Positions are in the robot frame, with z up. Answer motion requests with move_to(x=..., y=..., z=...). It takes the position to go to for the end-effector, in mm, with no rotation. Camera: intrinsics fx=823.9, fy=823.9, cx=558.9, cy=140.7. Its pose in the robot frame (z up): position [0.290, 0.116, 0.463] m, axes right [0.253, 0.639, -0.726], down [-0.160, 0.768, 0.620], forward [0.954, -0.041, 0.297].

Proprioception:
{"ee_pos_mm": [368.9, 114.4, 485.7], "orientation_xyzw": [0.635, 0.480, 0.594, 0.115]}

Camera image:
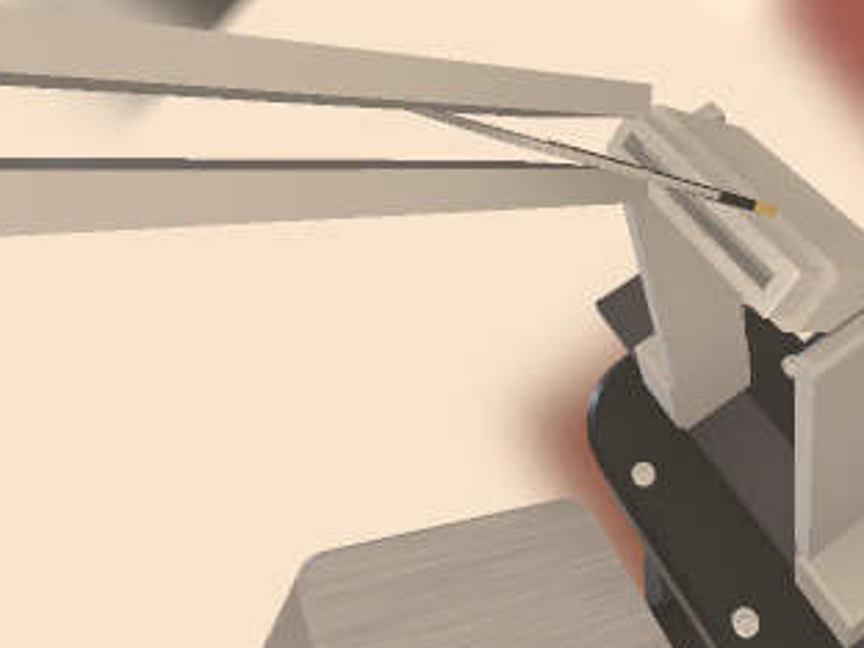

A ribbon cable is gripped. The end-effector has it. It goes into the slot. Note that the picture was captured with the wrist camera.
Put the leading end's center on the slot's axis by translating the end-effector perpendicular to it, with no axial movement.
move_to(x=368.3, y=115.9, z=487.1)
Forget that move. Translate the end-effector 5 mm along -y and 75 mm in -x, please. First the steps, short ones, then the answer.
Now at [368.9, 114.4, 485.7]
Move by [-75.0, -5.0, 0.0]
x: 368.9 - 75.0 = 293.9
y: 114.4 - 5.0 = 109.4
z: 485.7 + 0.0 = 485.7
Answer: move_to(x=293.9, y=109.4, z=485.7)
